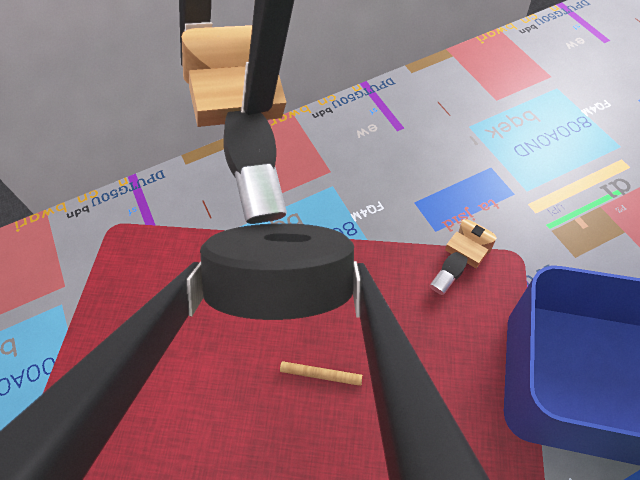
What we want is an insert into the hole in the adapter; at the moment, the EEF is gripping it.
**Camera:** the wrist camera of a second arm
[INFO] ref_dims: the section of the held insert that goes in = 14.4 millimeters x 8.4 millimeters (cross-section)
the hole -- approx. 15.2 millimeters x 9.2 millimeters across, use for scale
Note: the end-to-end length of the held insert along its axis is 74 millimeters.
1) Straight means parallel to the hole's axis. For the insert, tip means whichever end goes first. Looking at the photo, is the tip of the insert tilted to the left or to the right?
To the right.
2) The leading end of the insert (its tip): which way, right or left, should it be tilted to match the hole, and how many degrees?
Left, 12°
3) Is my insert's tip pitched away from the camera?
No.
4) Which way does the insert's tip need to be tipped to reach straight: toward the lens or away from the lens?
Away from the lens, by 32°.
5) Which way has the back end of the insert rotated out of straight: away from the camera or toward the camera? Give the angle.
Away from the camera, 32°
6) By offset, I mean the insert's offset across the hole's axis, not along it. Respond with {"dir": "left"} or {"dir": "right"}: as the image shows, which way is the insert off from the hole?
{"dir": "left"}
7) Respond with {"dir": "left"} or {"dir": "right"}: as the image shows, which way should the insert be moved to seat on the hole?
{"dir": "right"}
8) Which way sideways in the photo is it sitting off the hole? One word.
left
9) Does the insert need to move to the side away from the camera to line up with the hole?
No
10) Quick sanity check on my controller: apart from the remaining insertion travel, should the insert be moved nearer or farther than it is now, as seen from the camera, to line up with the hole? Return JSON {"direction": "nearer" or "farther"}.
{"direction": "nearer"}
